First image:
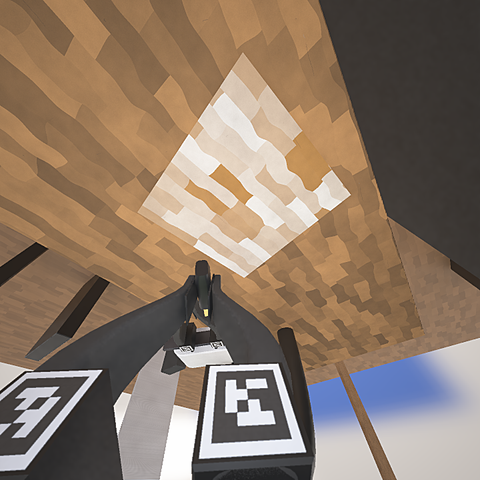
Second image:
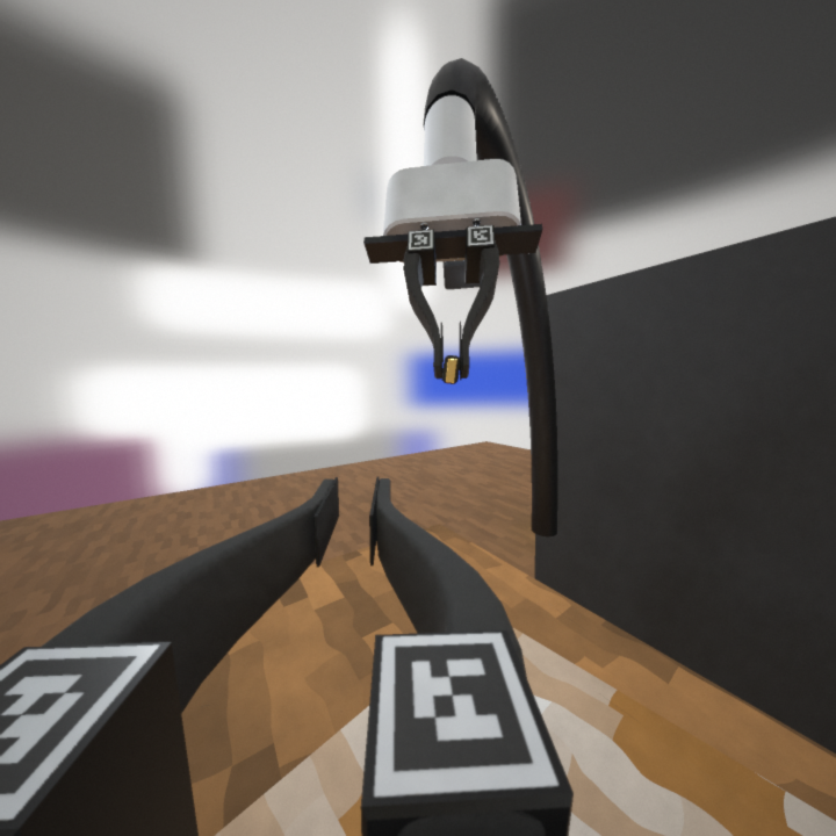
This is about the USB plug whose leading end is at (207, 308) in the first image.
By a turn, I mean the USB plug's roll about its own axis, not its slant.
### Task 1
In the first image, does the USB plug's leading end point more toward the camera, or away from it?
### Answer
Away

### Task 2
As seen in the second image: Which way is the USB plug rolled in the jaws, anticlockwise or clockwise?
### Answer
Clockwise

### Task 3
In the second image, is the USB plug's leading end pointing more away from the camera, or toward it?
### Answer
Toward
